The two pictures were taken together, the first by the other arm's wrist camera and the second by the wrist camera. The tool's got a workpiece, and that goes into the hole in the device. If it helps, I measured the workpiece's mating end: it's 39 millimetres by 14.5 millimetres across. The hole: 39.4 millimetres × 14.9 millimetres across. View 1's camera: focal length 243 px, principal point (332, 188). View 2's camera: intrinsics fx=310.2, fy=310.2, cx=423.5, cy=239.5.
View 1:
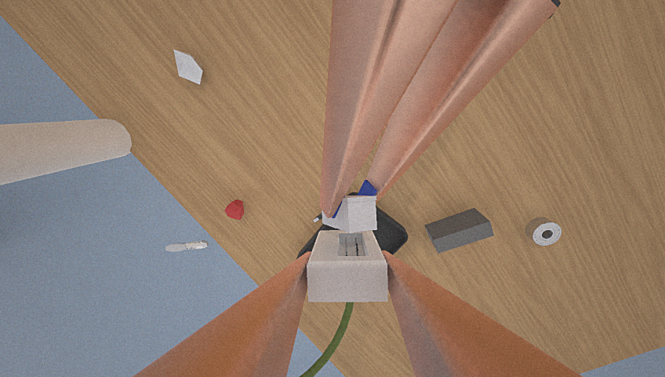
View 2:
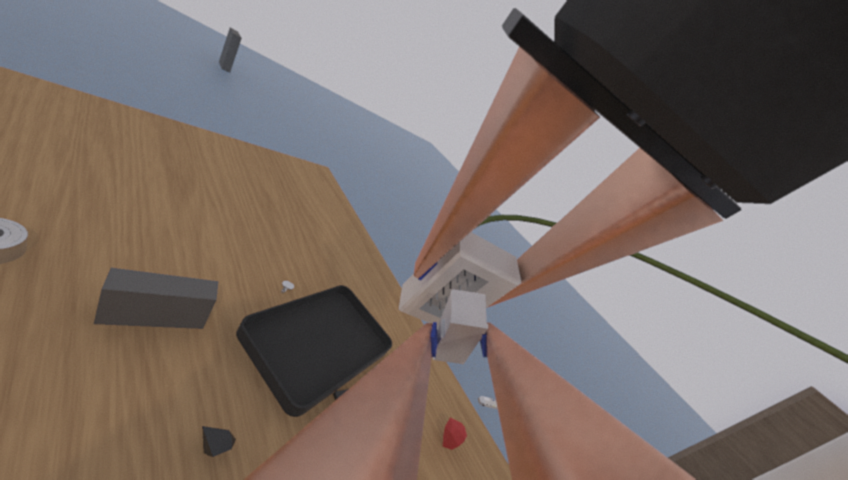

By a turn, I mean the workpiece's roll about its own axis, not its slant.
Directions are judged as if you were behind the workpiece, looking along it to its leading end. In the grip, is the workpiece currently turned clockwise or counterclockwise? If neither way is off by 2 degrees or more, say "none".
Clockwise
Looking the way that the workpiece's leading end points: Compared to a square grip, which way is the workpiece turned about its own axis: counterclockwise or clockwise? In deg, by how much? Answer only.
Clockwise, 14 degrees
